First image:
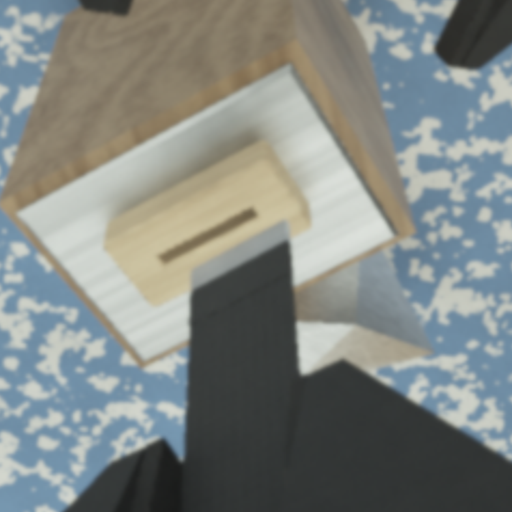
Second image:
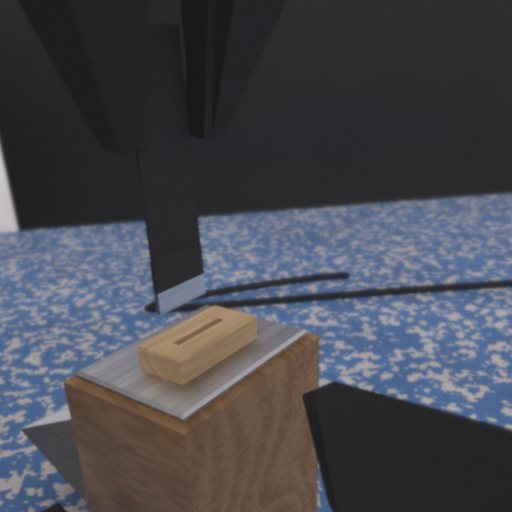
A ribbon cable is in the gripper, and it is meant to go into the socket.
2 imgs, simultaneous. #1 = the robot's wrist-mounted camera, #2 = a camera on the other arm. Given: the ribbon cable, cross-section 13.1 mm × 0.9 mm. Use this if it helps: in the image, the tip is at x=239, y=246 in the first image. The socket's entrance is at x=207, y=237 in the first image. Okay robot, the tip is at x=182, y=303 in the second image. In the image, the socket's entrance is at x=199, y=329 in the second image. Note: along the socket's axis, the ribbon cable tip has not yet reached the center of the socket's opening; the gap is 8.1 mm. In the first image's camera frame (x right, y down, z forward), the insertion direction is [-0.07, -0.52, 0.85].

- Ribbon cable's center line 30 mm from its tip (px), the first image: x=242, y=440
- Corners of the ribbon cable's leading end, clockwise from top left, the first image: x=191, y=269, x=285, y=218, x=289, y=223, x=195, y=274
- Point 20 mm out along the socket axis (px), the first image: x=203, y=340
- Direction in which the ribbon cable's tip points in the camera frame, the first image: [-0.07, -0.56, 0.83]
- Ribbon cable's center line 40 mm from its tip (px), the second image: x=155, y=68
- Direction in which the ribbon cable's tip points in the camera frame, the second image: [0.08, 0.92, 0.39]
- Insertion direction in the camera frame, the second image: [0.06, 0.90, 0.43]
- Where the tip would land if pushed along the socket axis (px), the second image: x=186, y=341
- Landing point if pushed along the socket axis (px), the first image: x=239, y=209
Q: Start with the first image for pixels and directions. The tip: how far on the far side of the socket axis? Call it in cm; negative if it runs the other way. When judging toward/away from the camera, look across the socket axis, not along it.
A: -0.41
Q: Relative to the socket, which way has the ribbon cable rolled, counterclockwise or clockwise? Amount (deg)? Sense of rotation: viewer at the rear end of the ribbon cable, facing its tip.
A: Counterclockwise, 2°
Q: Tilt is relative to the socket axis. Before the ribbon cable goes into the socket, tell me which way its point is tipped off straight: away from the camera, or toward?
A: Toward
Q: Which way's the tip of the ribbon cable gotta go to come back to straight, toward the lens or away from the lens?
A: Away
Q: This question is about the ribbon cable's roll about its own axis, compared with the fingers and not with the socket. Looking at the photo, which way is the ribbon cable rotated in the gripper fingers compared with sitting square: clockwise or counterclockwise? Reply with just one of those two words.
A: counterclockwise
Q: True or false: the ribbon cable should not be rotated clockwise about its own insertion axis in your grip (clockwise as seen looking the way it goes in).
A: False
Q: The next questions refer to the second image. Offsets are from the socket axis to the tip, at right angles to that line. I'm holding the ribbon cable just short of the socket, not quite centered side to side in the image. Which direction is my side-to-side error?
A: Leftward.
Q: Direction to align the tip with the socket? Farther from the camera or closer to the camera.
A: Farther
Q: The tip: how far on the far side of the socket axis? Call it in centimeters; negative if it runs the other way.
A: -0.50
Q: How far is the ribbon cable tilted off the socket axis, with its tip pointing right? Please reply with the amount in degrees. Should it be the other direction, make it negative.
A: 1
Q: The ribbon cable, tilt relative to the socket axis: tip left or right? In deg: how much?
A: Right, 1°
